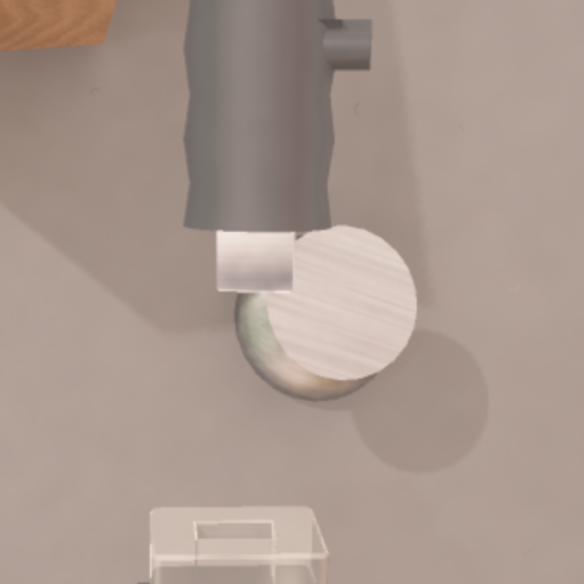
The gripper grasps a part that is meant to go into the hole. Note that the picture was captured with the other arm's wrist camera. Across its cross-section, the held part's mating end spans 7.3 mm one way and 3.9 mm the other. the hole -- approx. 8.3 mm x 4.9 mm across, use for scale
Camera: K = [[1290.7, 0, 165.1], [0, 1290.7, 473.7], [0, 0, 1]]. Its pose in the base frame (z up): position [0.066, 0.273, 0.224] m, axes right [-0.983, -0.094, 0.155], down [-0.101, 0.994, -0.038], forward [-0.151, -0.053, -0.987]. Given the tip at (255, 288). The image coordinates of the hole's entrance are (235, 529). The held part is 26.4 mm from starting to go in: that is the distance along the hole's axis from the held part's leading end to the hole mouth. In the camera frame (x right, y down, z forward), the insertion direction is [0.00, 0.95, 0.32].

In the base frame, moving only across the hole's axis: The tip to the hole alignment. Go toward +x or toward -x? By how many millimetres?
1 mm +x
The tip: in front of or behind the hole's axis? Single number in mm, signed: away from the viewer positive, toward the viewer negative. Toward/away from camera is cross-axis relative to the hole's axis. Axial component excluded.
-3
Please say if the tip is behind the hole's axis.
no
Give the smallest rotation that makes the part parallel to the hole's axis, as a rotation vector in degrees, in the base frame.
[0, 0, 0]
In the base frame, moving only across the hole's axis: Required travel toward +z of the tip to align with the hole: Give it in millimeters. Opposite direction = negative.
-3
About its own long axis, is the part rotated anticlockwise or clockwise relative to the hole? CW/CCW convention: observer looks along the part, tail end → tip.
clockwise
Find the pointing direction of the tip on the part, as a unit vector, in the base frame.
[-0.15, 0.92, -0.35]
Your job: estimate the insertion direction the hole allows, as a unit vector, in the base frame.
[-0.15, 0.92, -0.35]
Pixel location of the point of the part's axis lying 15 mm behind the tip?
(258, 129)
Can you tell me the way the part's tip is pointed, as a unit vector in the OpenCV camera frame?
[0.00, 0.95, 0.32]
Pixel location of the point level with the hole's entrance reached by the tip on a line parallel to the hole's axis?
(251, 540)
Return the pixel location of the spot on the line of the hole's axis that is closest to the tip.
(239, 282)
